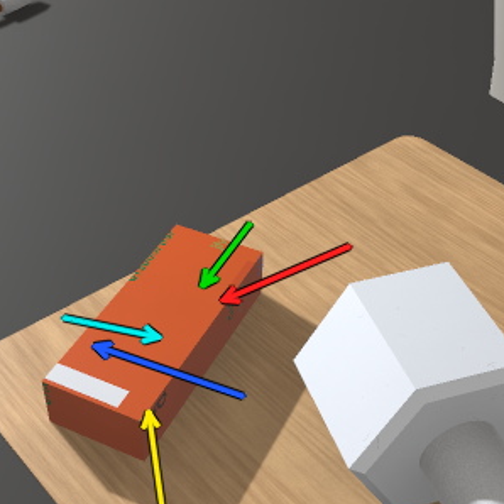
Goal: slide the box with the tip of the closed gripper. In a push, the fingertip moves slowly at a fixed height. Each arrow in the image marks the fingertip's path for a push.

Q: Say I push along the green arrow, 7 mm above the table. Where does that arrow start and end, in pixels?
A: From (249, 224) to (202, 285)

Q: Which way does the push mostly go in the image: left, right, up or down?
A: down

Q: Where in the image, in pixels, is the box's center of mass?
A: (161, 332)

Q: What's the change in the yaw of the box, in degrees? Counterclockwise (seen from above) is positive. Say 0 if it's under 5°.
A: 0
